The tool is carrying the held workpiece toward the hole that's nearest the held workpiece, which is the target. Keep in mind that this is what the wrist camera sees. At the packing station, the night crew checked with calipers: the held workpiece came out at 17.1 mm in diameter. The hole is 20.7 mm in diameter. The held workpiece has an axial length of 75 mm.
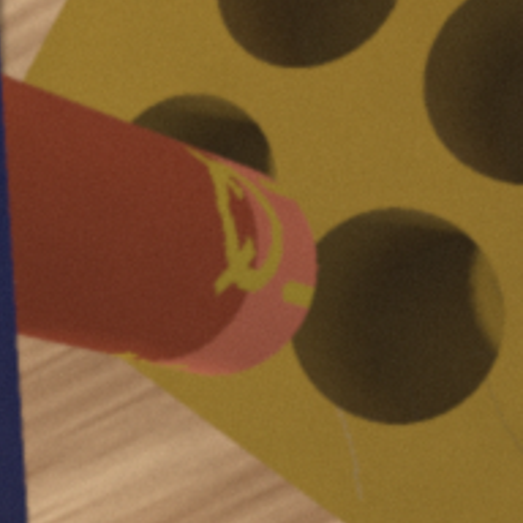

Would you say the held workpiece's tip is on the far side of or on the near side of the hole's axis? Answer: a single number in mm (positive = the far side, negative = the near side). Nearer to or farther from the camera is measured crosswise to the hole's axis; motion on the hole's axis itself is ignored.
-2
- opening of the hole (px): (391, 314)
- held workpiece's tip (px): (214, 268)
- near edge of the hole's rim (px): (500, 347)
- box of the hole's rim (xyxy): [288, 208, 504, 424]
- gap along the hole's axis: 35 mm
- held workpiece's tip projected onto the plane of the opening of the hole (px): (406, 325)
